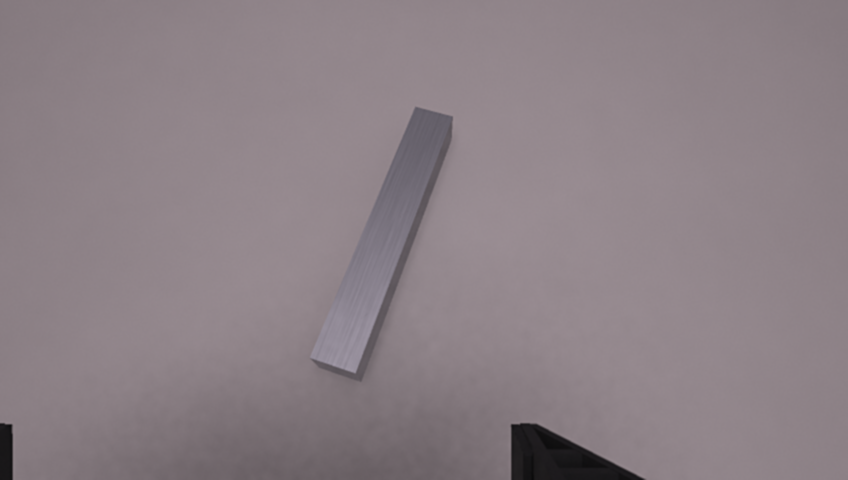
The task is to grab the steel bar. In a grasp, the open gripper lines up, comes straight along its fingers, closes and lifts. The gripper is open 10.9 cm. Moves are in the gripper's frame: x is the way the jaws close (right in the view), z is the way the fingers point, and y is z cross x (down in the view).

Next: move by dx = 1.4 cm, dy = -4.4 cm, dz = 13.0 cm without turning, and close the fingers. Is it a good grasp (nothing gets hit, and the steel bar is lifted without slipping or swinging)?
No
